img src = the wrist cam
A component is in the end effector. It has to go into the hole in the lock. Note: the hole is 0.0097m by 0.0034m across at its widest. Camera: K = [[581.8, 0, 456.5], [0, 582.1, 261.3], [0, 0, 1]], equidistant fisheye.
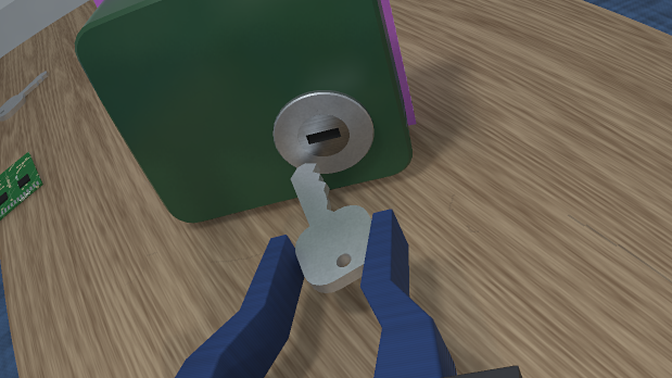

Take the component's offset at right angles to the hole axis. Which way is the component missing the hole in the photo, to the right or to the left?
It's missing it to the left.
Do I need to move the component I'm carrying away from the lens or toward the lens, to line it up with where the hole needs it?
I need to move it toward the lens.
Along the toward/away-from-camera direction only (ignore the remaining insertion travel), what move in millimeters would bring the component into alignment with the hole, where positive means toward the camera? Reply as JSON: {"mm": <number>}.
{"mm": 10.6}
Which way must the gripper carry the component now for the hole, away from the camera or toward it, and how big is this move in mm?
Toward the camera, 10.6 mm.
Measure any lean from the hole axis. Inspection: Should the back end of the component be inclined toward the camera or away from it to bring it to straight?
The back end should be inclined 5° away from the camera.
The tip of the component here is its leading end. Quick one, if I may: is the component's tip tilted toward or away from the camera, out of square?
Away
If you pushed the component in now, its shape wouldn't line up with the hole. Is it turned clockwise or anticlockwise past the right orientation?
It's turned anticlockwise past it.
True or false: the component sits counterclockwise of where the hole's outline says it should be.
True.
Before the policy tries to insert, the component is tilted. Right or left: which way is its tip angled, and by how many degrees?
Left, 16 degrees
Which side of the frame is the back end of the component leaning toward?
Right
